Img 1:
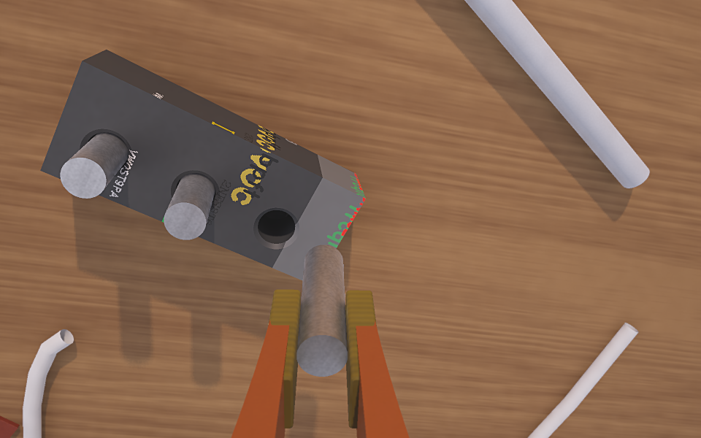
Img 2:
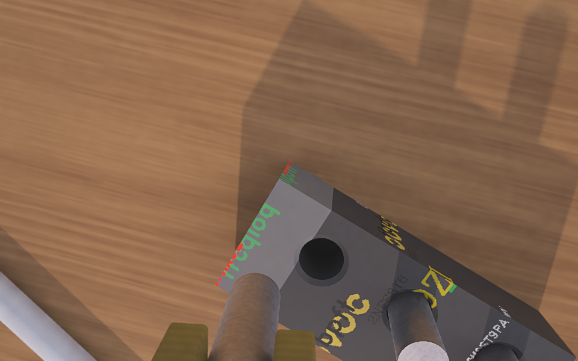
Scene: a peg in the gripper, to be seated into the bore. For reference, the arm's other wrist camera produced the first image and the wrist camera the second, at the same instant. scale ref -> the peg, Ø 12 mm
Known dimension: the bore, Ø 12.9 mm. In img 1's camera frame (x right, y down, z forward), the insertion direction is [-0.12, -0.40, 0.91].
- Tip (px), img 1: [323, 262]
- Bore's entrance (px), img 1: [276, 228]
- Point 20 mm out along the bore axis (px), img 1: [276, 255]
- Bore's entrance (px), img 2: [321, 261]
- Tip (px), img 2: [255, 296]
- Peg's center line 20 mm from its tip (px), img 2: [244, 345]
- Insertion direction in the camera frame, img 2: [0.11, -0.23, 0.97]
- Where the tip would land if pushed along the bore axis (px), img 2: [271, 255]
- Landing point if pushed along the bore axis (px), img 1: [318, 228]
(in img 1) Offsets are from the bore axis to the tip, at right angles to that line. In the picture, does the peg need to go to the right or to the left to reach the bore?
It needs to go to the left.
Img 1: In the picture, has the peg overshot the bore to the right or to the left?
It has overshot to the right.
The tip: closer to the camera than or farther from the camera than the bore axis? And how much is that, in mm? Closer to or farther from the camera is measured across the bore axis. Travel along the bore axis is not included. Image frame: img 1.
Farther, 1.2 mm
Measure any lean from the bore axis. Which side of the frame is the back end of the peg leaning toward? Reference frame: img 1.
Left
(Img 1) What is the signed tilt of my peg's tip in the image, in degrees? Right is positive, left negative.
4.9°
